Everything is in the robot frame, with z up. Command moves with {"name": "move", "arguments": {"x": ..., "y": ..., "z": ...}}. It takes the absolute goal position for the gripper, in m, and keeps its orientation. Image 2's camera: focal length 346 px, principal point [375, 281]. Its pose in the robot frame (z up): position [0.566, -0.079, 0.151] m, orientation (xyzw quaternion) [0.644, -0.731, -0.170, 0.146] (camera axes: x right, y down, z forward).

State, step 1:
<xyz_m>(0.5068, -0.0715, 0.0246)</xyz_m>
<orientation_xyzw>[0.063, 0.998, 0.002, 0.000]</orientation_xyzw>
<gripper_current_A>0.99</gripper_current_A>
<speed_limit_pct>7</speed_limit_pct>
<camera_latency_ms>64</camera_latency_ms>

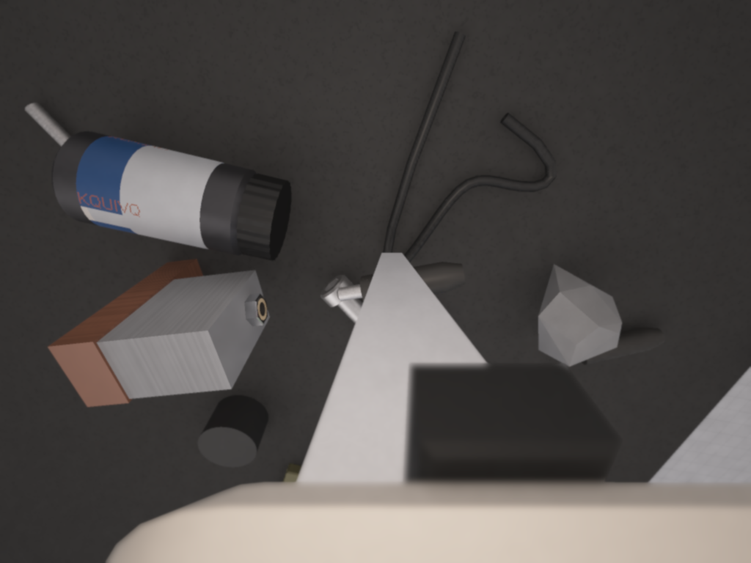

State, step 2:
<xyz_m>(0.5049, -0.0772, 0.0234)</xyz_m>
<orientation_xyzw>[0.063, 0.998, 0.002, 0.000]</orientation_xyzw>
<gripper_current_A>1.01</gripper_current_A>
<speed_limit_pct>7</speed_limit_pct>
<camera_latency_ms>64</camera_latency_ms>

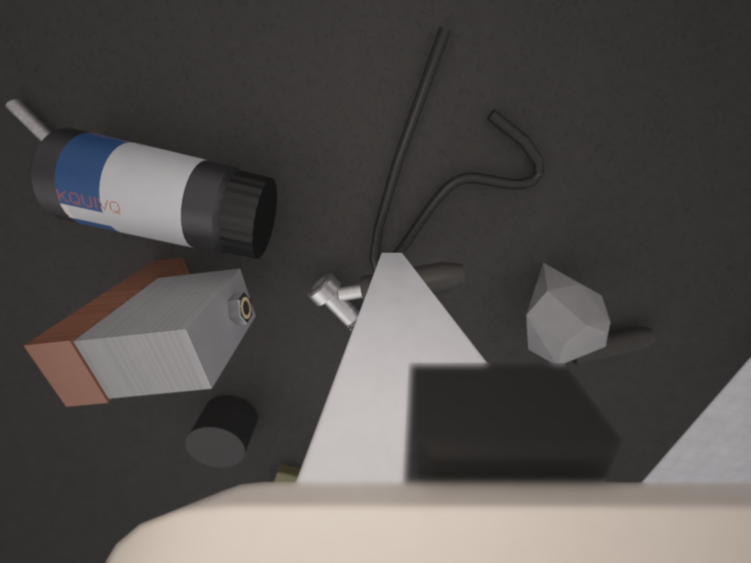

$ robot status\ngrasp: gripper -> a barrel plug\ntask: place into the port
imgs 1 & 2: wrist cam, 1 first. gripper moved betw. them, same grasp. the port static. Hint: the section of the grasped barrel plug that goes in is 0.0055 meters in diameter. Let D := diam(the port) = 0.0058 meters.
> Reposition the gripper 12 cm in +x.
{"name": "move", "arguments": {"x": 0.6249, "y": -0.0772, "z": 0.0234}}

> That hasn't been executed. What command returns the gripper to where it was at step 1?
{"name": "move", "arguments": {"x": 0.5068, "y": -0.0715, "z": 0.0246}}
